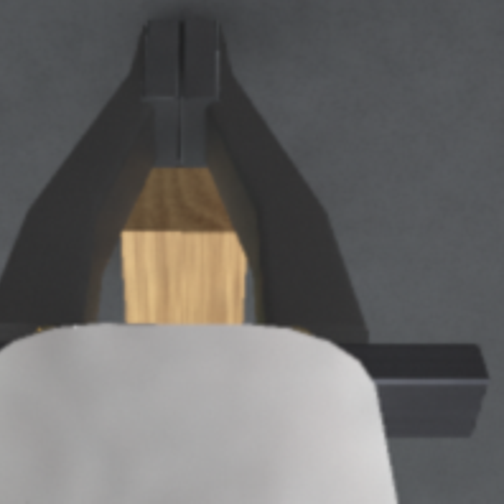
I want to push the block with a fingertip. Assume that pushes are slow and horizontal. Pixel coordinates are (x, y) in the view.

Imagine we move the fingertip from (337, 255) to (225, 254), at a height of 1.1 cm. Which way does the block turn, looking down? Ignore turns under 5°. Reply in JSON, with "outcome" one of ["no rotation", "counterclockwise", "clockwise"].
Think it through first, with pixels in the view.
In the view, it goes mostly left.
The center of mass is at (184, 251).
The push's line passes through the center of mass.
Pushing left, through the center of mass, slides it with almost no turn.
Answer: {"outcome": "no rotation"}
